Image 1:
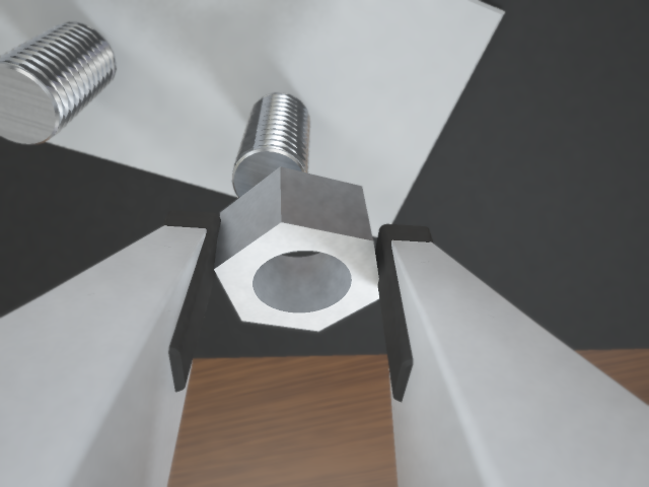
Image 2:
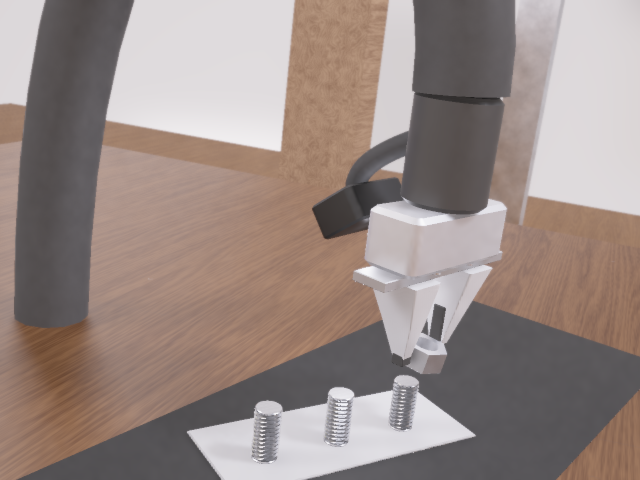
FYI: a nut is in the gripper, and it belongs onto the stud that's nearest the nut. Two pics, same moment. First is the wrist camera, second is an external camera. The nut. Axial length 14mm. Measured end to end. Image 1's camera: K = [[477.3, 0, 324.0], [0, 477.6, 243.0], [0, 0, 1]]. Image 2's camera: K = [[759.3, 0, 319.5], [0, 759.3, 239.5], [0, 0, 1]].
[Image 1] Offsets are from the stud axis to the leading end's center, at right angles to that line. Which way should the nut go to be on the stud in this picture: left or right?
left
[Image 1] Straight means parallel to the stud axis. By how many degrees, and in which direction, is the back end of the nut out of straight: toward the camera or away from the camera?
8.5°, away from the camera
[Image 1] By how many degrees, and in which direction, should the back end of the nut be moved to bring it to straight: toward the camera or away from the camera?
8.5°, toward the camera
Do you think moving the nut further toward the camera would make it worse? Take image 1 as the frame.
No
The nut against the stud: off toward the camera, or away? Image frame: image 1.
away
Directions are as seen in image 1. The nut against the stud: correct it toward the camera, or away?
toward the camera
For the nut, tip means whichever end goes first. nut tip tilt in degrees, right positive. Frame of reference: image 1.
-5.4
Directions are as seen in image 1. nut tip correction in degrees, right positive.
5.4
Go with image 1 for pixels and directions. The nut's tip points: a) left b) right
a
